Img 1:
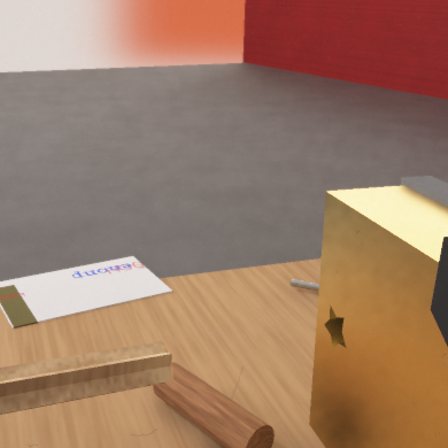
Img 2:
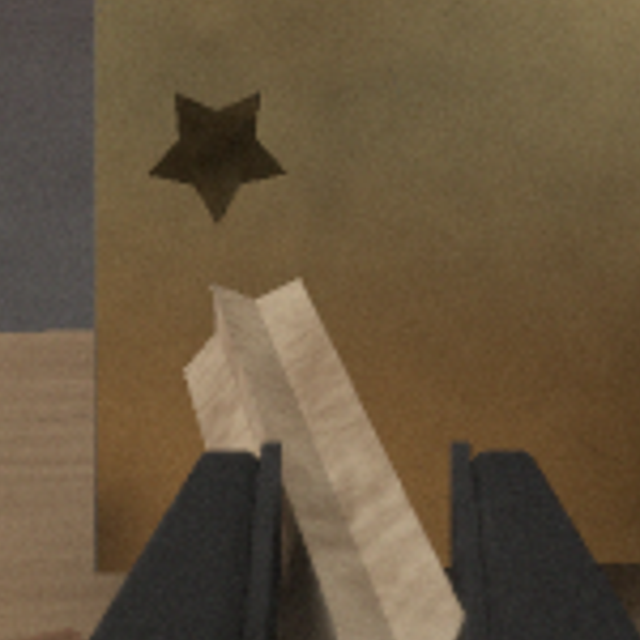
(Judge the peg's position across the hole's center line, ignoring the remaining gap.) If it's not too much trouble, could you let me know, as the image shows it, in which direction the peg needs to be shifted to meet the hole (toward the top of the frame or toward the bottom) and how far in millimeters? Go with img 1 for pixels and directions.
Toward the top of the frame, 2.6 mm
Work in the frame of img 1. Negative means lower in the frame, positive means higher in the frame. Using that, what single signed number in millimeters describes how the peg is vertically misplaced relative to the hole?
-2.6 mm
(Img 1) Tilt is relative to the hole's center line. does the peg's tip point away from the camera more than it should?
yes
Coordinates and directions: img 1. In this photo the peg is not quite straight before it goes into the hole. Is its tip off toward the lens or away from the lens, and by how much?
Away from the lens, 7°
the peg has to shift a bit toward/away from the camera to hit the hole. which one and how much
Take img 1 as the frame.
away, 3.2 mm
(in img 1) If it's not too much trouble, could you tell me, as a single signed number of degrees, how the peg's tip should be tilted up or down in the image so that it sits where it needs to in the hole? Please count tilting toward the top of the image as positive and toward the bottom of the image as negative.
-2°
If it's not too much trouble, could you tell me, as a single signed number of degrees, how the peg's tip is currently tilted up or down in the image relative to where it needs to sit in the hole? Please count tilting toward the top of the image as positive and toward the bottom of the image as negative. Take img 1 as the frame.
+2°
